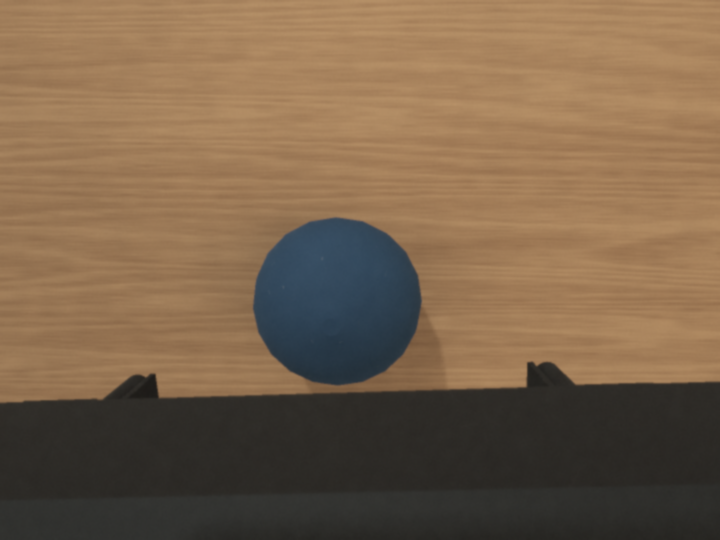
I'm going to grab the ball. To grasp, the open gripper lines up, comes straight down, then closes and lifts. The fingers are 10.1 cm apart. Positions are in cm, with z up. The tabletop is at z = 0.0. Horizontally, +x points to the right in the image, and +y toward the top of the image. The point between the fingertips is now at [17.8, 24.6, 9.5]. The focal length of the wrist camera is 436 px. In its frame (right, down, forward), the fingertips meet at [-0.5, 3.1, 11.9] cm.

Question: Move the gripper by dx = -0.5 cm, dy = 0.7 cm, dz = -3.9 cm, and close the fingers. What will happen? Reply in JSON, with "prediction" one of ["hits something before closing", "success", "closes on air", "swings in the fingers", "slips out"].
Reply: {"prediction": "slips out"}

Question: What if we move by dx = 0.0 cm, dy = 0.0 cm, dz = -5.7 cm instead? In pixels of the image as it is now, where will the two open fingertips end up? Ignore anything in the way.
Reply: [225, 323] and [475, 315]

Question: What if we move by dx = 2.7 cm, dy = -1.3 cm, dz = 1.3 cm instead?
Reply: [243, 462] and [650, 452]

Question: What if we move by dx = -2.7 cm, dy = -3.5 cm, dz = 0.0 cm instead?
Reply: [80, 499] and [424, 491]

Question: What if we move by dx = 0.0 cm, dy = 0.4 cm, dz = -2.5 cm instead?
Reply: [193, 341] and [500, 331]

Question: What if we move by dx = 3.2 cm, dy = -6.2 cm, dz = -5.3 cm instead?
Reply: [306, 468] and [548, 462]

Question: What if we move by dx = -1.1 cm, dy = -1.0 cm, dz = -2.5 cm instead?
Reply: [162, 382] and [463, 373]

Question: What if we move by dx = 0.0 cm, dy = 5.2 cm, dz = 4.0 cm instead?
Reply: [13, 211] and [641, 184]

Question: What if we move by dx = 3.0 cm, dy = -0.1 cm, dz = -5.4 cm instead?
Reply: [298, 329] and [555, 320]
